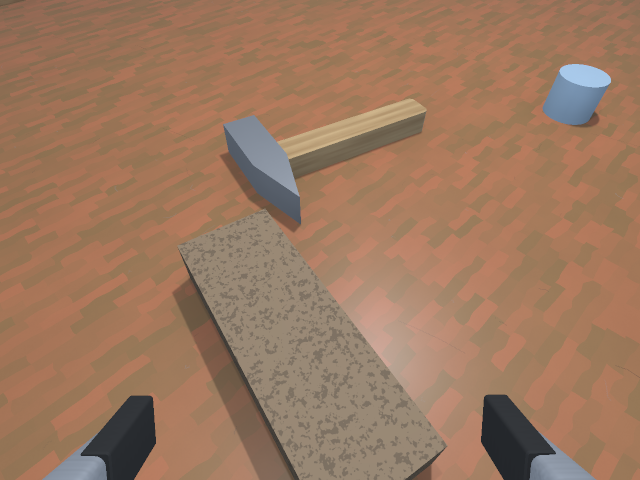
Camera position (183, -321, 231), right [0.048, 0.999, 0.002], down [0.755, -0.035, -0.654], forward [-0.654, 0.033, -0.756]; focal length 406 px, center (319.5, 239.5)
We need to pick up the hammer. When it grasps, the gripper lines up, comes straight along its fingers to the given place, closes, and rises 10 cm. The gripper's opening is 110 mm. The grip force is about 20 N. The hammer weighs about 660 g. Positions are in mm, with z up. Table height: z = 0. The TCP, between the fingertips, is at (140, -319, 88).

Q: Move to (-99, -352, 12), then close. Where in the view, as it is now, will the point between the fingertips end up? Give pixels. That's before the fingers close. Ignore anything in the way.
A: (267, 159)

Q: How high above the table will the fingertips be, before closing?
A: 12 mm

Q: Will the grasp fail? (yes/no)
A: no
